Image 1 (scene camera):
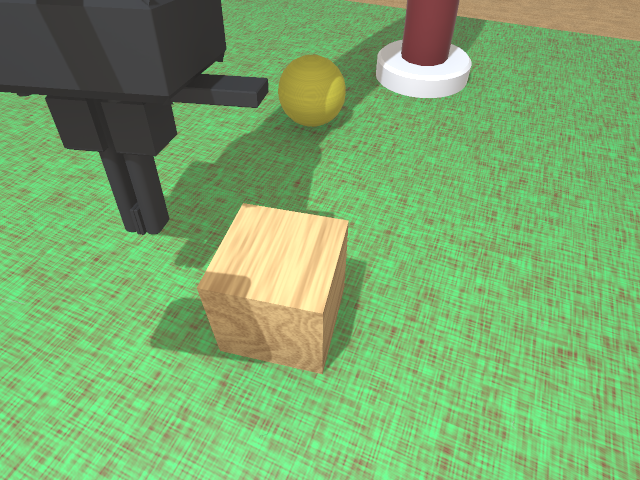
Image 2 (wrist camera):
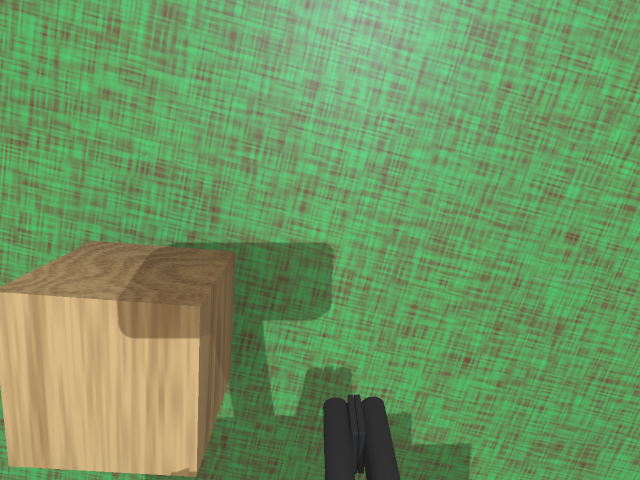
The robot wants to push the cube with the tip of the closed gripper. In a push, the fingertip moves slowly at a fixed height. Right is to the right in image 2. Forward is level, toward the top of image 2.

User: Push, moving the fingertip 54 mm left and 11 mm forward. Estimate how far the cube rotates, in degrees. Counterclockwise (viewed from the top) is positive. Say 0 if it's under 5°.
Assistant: 0

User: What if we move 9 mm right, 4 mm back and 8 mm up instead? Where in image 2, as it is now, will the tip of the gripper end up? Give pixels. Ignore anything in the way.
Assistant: [388, 444]

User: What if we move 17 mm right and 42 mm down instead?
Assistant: [385, 347]

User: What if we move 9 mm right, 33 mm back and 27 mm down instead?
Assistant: [367, 442]
